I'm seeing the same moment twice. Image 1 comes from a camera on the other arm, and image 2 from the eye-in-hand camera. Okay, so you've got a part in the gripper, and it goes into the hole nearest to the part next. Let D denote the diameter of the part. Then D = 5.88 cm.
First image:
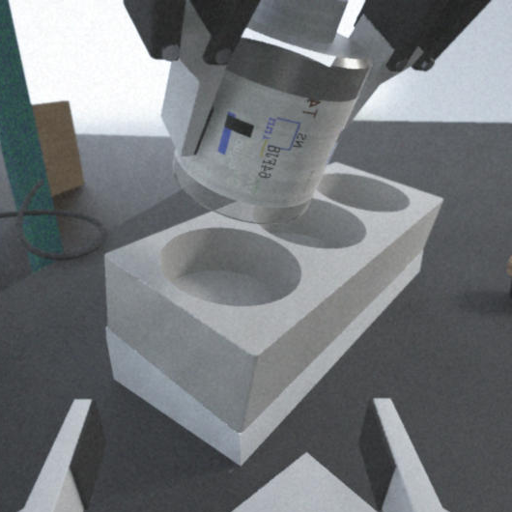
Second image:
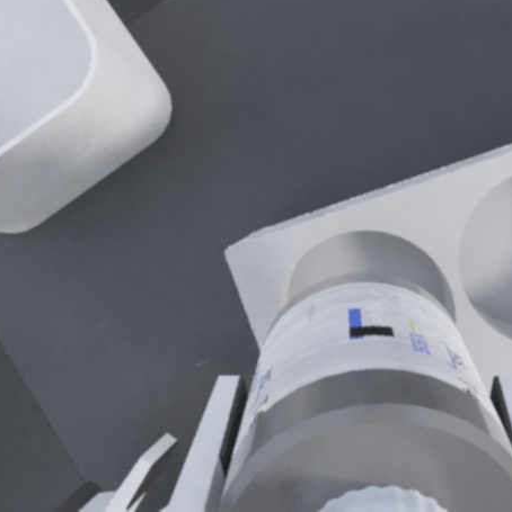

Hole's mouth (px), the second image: (365, 319)
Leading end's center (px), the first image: (241, 184)
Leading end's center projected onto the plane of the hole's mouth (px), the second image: (363, 322)

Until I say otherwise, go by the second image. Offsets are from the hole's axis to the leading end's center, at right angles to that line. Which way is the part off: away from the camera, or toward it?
away

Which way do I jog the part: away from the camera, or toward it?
toward
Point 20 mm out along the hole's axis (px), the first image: (236, 223)
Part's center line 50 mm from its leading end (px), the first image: (280, 61)
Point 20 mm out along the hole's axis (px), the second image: (365, 337)

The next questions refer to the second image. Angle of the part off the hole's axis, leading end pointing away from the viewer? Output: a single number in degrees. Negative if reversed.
-11

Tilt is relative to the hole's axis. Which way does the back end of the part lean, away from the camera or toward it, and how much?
Away from the camera, 11 degrees.
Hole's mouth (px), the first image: (230, 261)
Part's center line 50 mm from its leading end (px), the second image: (374, 502)

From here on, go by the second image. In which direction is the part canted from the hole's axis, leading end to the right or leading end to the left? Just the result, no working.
Left

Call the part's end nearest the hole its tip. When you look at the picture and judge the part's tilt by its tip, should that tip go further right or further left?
The tip should go further right.
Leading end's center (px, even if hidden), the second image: (362, 362)
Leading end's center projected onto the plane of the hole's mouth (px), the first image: (230, 262)

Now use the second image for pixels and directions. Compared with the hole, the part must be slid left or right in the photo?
Right

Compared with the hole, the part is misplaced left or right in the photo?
Left
